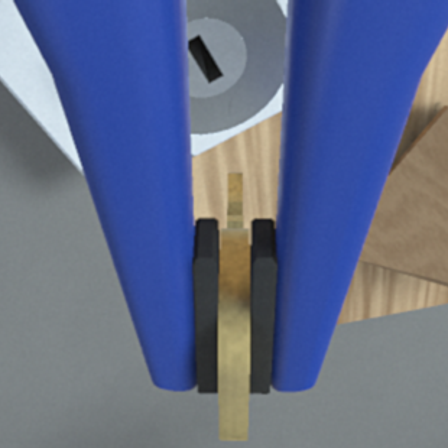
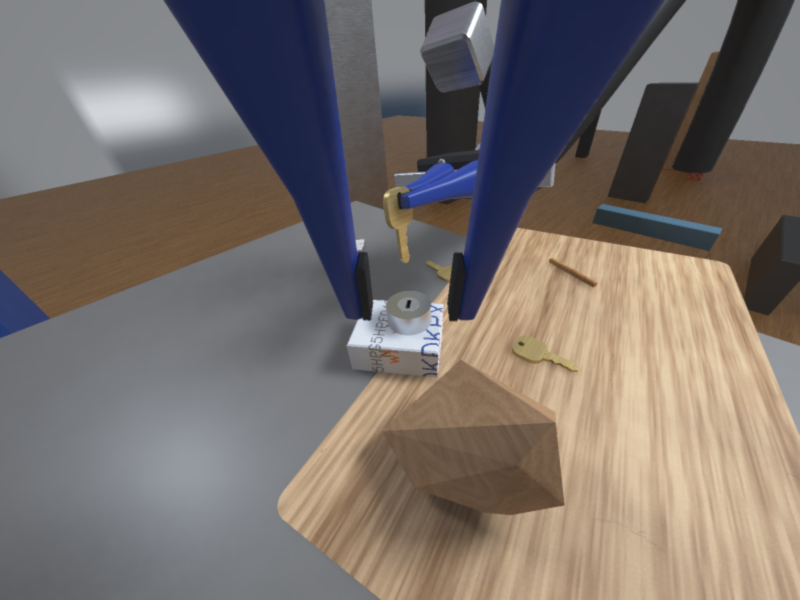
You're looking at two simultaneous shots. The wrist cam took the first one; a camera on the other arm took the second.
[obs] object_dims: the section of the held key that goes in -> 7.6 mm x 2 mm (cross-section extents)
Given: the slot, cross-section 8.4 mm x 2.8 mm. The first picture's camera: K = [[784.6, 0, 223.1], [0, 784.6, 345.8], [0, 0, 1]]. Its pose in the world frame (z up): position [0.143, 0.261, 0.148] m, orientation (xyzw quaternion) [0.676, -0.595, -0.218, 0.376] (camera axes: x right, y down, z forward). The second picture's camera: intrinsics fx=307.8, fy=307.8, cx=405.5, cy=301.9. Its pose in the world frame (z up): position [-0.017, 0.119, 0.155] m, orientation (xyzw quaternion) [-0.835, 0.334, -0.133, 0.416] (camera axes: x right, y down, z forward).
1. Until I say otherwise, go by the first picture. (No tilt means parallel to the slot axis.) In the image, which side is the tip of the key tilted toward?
Right
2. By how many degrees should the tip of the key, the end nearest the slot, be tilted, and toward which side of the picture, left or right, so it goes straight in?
8° to the left
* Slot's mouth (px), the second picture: [408, 304]
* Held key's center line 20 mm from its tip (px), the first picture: [234, 276]
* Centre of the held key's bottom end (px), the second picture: [406, 261]
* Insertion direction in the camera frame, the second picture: [0.06, 0.78, 0.62]
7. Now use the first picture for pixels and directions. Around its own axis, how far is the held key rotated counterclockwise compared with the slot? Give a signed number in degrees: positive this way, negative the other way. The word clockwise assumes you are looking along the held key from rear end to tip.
-27
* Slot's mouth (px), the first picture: [204, 59]
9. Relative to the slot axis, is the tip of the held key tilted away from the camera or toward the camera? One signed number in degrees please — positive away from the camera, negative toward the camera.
+8
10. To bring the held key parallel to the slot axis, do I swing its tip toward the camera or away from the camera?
Toward
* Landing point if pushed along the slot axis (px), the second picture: [408, 303]
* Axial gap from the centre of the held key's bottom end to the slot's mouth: 30.2 mm
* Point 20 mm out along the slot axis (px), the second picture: [406, 277]
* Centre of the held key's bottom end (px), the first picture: [235, 180]
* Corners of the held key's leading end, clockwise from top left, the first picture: [228, 172], [242, 172], [242, 187], [228, 187]
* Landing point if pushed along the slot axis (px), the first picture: [204, 58]
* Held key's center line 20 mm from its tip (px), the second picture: [401, 226]
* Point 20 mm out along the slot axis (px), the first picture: [223, 135]
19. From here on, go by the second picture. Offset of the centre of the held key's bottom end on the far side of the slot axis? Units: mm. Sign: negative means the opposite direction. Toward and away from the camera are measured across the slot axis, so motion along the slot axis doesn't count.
+0.2
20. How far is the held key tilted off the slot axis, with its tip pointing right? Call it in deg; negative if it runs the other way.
+4
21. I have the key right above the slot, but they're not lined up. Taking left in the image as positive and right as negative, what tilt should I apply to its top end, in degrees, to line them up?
-4°
